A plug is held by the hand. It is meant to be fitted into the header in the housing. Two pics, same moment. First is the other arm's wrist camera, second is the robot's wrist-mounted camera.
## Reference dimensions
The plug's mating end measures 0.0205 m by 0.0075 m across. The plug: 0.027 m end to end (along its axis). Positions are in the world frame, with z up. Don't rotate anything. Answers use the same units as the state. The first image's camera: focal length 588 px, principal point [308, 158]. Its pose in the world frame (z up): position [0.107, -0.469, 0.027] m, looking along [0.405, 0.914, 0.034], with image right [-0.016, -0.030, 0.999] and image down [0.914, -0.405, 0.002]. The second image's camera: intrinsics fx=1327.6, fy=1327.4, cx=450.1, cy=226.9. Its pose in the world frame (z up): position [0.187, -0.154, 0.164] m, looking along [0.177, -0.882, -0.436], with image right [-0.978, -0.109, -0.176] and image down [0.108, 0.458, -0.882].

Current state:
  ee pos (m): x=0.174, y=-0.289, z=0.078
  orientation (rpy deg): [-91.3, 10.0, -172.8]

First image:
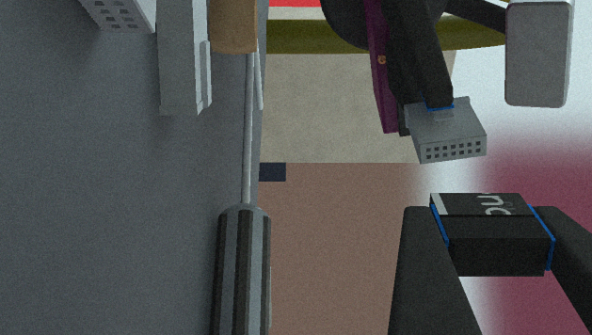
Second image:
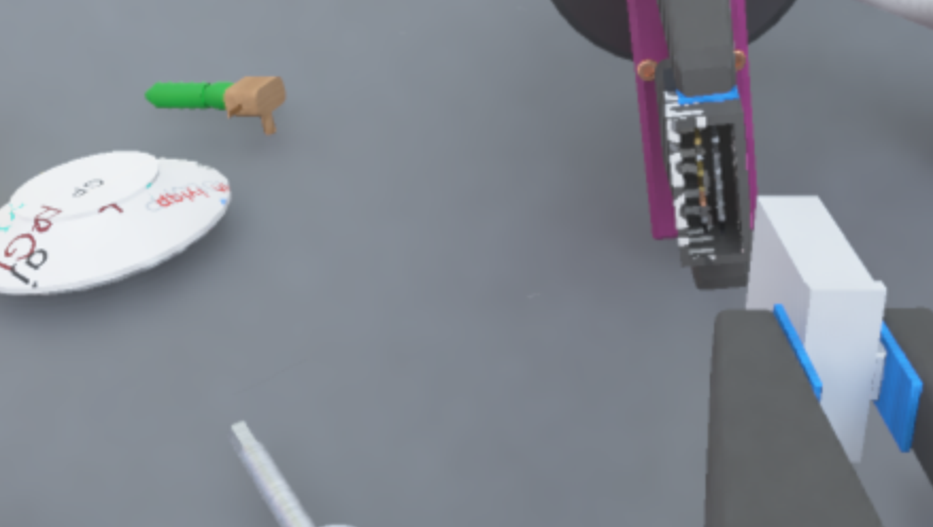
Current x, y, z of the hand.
x=0.174, y=-0.289, z=0.078
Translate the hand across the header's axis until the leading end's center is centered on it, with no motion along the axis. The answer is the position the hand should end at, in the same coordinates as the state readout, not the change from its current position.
x=0.181, y=-0.289, z=0.078
